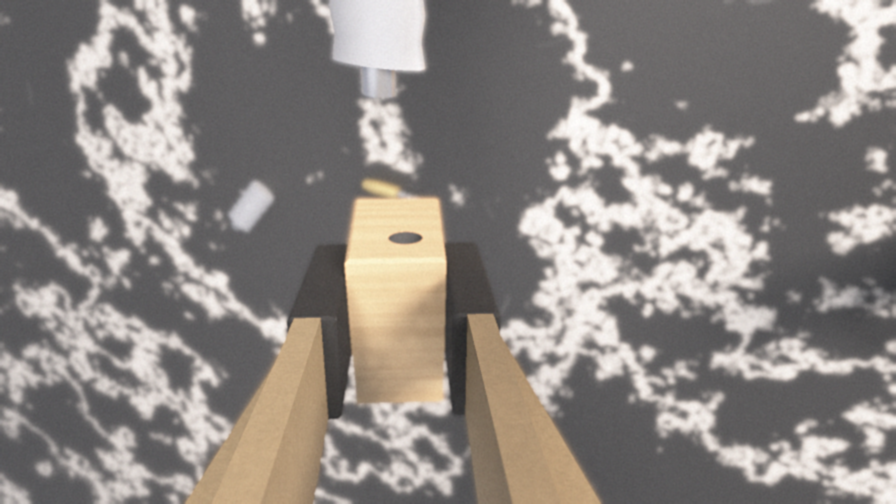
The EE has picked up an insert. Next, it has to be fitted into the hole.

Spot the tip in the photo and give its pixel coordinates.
(378, 94)
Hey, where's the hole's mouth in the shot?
(405, 237)
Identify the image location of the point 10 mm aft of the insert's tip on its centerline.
(376, 33)
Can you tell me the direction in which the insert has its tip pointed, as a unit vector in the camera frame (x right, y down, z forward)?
[-0.02, 0.86, 0.50]
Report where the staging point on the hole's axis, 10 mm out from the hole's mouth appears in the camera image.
(404, 191)
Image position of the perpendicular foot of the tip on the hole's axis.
(402, 92)
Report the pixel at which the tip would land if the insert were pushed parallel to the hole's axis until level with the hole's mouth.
(384, 241)
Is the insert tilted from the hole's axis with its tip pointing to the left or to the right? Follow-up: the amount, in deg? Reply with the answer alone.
0 degrees
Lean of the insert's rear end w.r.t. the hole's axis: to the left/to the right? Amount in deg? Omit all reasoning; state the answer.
0 degrees
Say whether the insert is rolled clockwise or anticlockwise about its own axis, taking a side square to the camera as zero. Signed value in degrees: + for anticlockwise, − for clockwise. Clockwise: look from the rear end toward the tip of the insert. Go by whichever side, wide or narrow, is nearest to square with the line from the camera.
-30
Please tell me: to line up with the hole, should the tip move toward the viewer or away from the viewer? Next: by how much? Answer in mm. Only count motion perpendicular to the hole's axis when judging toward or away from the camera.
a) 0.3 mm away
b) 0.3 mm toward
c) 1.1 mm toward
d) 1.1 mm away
d
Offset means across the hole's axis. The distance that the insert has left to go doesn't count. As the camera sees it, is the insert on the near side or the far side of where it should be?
the near side
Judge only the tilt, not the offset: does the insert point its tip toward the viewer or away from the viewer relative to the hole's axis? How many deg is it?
0 degrees
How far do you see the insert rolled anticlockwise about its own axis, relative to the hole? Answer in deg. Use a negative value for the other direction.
-27
